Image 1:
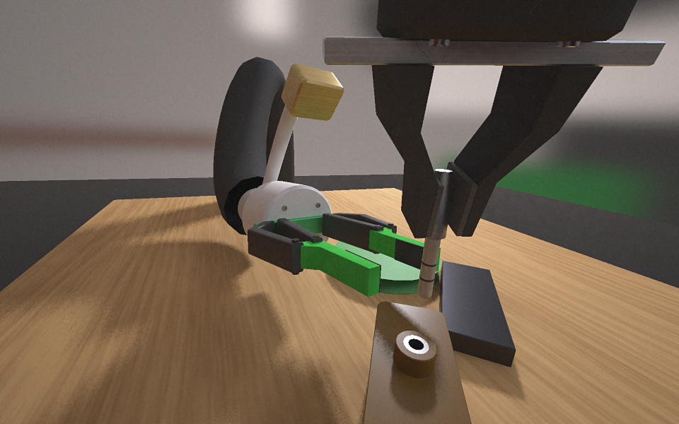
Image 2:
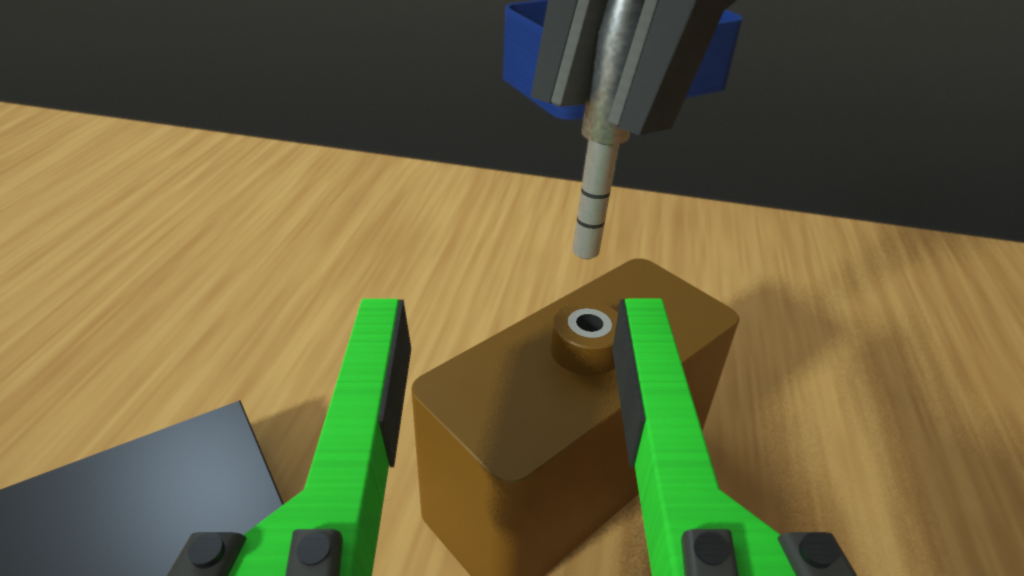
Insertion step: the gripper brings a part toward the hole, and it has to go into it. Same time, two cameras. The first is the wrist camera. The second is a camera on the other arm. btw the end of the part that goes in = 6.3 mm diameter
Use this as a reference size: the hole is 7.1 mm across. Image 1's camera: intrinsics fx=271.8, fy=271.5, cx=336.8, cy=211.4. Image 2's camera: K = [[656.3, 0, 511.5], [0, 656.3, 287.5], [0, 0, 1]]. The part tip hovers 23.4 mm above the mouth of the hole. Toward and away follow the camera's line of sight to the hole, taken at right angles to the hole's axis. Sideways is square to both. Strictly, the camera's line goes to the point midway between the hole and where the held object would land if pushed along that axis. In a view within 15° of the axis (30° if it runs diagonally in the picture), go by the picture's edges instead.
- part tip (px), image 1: (424, 295)
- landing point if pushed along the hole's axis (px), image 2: (575, 328)
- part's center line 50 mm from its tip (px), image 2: (621, 34)
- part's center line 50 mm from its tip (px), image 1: (440, 188)
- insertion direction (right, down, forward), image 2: [-0.04, 0.79, 0.61]
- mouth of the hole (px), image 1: (416, 344)
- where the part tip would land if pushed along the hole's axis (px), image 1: (416, 337)
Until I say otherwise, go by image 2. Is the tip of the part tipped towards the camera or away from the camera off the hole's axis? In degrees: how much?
towards, 0.7°
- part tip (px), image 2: (585, 254)
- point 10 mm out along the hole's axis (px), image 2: (594, 292)
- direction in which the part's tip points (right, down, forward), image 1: [-0.03, 0.95, 0.31]
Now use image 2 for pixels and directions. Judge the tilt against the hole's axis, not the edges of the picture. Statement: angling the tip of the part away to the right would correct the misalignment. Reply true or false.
true
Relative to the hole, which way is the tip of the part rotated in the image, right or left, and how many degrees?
Left, 1.6 degrees
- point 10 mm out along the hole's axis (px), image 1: (419, 326)
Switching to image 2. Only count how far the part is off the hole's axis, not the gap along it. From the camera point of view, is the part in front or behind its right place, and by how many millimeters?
In front, 3 mm
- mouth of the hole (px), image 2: (589, 322)
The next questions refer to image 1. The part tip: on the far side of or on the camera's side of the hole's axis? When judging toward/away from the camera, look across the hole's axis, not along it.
far side
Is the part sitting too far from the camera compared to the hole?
Yes
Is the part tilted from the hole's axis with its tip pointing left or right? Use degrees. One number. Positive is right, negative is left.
0.5
